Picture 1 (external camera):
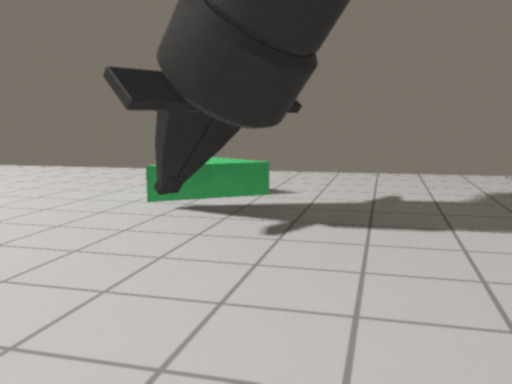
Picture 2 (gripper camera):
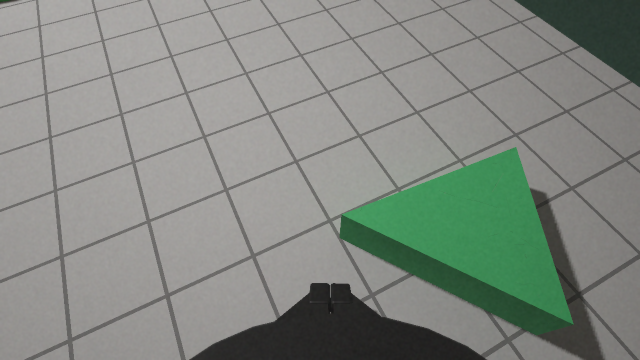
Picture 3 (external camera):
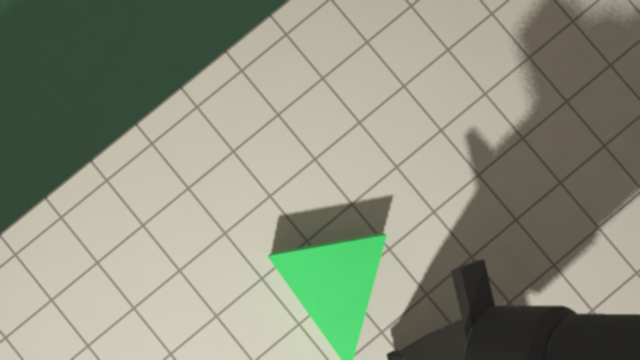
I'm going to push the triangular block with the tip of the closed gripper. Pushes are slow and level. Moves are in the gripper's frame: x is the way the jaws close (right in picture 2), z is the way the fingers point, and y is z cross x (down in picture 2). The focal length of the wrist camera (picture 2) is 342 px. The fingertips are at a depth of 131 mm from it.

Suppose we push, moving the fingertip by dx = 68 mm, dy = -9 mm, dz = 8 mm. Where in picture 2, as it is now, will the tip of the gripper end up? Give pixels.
(501, 262)

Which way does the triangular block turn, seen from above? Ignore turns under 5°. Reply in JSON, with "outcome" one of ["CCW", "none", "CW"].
{"outcome": "CCW"}

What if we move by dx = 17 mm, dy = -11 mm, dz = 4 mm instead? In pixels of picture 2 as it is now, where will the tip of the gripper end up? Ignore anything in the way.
(372, 260)

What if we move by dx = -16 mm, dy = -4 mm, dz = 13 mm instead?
(290, 267)
